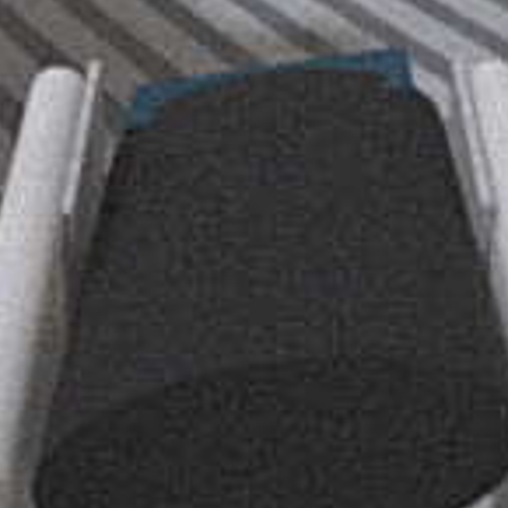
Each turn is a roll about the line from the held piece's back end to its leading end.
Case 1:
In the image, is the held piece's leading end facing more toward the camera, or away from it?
Away
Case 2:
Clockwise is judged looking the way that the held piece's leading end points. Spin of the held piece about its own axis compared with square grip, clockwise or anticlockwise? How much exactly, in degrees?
8 degrees anticlockwise
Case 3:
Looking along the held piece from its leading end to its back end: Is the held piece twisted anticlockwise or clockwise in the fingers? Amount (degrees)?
8 degrees clockwise
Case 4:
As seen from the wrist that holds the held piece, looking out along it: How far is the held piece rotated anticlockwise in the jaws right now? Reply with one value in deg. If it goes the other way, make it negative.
8
